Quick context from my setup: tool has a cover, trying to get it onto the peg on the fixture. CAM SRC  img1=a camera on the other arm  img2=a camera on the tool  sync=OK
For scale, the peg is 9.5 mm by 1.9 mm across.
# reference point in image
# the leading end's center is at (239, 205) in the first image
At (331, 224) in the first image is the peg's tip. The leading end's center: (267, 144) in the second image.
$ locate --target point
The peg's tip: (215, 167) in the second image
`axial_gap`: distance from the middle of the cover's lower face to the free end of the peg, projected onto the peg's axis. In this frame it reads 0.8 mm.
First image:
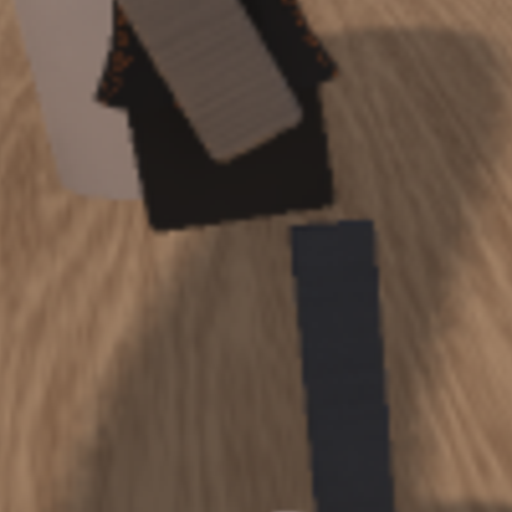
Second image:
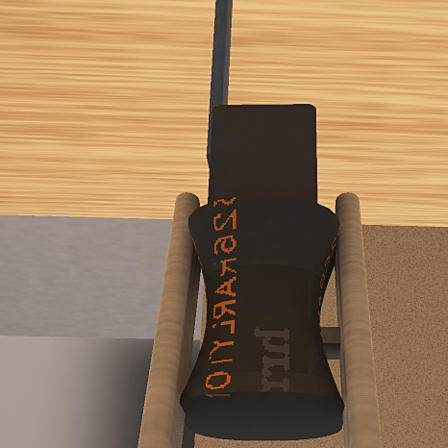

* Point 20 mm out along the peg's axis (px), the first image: (317, 47)
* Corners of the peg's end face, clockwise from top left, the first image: (288, 225), (372, 218), (374, 223), (290, 230)
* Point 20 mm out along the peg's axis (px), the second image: (208, 302)
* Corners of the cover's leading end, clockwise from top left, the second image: (211, 103), (316, 102), (314, 179), (225, 180)
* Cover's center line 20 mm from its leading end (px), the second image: (265, 286)
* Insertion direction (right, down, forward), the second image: [0.01, -0.91, 0.42]
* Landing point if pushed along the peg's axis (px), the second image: (267, 139)
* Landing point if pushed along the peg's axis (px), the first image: (240, 212)
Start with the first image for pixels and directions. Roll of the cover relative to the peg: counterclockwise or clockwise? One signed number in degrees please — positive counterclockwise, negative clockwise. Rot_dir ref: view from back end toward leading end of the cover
1
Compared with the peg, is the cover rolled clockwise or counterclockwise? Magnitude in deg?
1° counterclockwise
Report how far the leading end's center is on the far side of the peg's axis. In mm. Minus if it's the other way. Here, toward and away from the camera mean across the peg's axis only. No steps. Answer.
6.9
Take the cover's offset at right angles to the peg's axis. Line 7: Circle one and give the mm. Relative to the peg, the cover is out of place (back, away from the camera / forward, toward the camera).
Back, away from the camera, 6.9 mm
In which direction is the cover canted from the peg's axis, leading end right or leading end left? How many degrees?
4° right
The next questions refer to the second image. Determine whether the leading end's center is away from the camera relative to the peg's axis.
No
